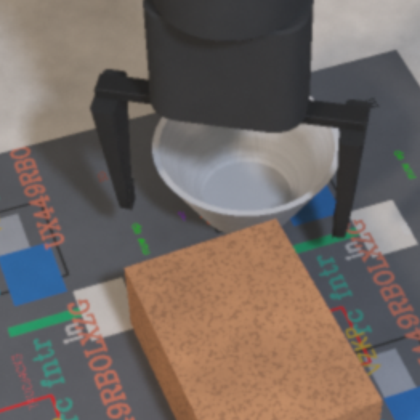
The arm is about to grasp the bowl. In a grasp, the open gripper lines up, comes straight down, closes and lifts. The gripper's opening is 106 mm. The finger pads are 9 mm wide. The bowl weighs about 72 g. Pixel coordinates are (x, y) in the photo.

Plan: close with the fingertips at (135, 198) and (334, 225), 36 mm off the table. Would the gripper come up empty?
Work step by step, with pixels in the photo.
Way in: clear.
The fingers overlap it by 7 mm from their tips.
They meet a corner or a slope.
That's too steep for friction to hold.
Answer: Yes.
